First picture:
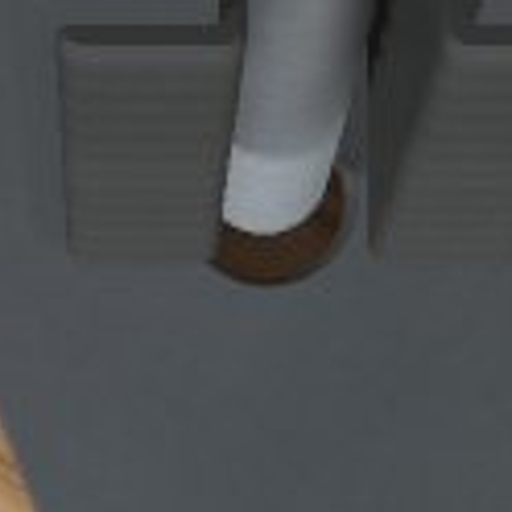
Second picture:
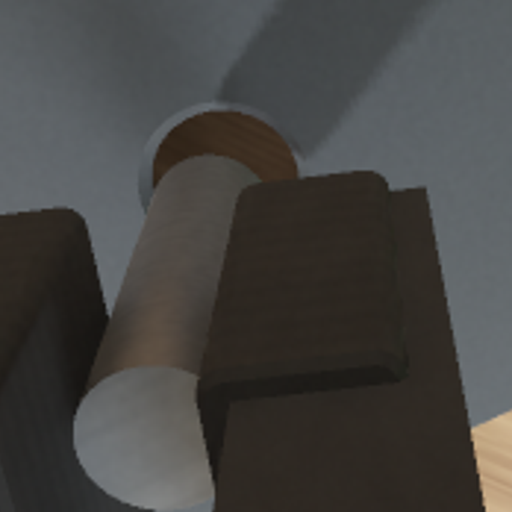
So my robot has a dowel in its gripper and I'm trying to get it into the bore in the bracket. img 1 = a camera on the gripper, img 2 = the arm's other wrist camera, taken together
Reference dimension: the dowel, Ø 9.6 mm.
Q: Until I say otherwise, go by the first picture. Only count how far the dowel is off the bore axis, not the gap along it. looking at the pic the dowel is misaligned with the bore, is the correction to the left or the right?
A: to the right

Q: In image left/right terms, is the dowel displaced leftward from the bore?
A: Yes
